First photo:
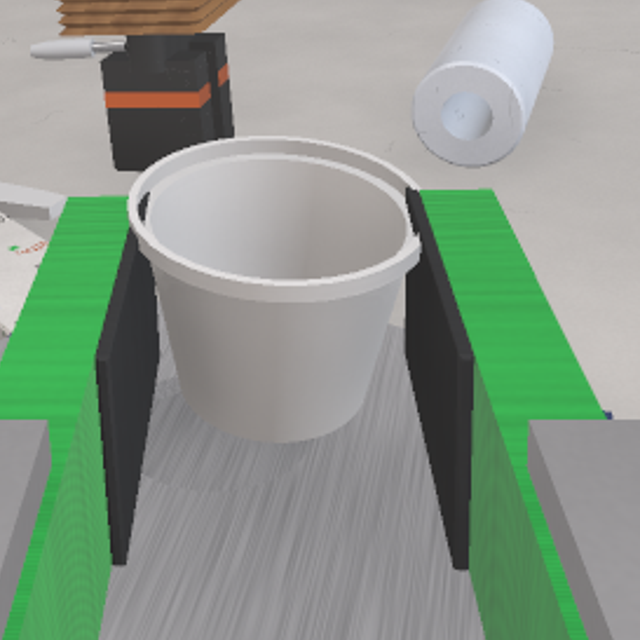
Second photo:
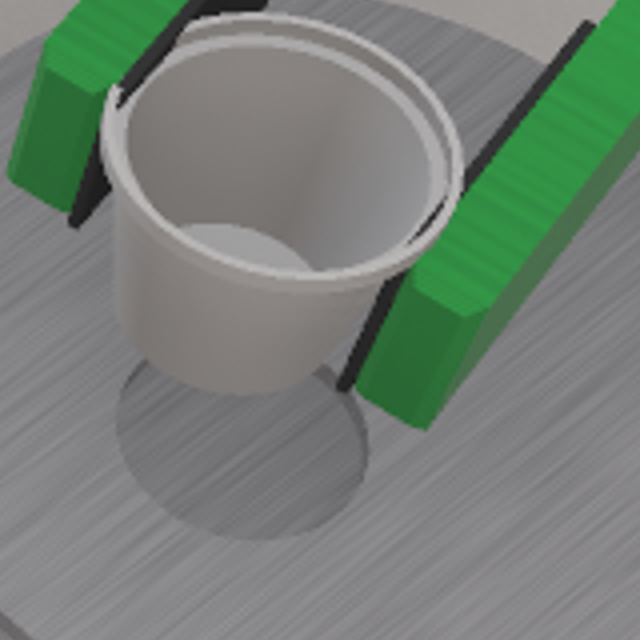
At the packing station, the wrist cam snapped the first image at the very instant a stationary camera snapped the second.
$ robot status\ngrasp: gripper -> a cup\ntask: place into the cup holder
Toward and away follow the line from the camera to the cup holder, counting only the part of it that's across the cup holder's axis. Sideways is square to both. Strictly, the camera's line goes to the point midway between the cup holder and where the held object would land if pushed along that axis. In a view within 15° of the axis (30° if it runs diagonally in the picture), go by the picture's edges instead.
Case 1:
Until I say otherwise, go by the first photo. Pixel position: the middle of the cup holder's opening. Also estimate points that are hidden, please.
(213, 426)
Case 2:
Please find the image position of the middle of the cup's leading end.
(271, 378)
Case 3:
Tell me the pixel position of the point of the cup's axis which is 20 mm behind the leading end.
(276, 234)
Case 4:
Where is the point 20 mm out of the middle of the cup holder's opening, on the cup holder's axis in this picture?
(209, 286)
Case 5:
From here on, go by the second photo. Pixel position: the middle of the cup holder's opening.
(242, 433)
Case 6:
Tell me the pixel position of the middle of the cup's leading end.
(225, 307)
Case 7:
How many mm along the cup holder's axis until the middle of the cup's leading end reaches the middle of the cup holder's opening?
10.2 mm
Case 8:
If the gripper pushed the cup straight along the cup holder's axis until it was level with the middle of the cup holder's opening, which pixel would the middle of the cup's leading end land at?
(204, 363)
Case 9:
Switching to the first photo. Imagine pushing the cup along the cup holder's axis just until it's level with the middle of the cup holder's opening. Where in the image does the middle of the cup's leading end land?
(272, 450)
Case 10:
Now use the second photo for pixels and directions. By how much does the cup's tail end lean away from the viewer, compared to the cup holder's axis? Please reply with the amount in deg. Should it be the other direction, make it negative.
5.4
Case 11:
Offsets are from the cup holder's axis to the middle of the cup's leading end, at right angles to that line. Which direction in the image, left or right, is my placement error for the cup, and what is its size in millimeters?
Left, 6.0 mm
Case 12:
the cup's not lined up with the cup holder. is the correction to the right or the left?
to the right
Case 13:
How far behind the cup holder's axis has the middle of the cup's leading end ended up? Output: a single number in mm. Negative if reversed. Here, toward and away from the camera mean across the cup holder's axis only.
6.5
